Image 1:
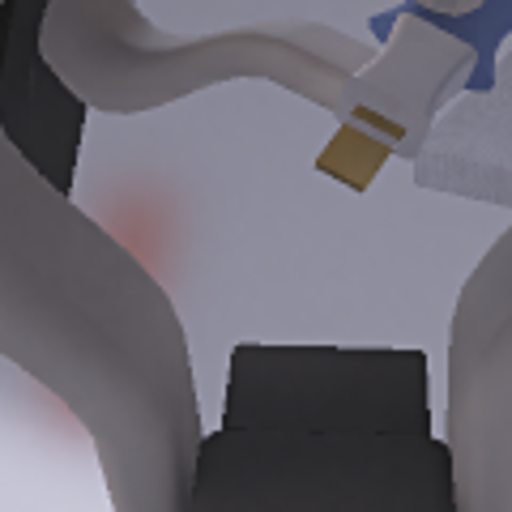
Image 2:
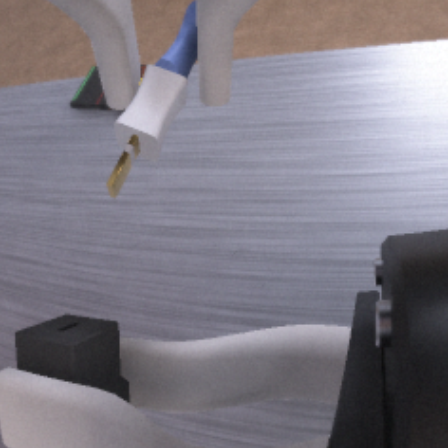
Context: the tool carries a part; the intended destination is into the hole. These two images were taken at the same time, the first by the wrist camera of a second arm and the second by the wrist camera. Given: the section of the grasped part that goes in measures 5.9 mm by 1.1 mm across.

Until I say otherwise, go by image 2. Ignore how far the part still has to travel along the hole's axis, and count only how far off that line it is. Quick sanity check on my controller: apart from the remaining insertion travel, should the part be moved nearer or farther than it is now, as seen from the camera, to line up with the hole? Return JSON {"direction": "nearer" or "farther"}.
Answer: {"direction": "farther"}
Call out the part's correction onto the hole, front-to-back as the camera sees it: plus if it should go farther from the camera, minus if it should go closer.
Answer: +4 mm
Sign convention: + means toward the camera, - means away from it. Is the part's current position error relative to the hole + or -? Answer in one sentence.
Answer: The error is +.
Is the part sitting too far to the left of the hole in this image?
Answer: No
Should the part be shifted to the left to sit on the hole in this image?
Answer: Yes
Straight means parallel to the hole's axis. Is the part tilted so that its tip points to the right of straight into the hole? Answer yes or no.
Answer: no
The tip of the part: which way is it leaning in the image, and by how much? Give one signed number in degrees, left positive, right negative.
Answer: 26°
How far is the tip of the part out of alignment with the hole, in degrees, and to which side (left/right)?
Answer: 26 degrees, left
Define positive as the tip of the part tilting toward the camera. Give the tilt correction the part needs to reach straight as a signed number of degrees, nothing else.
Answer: -15
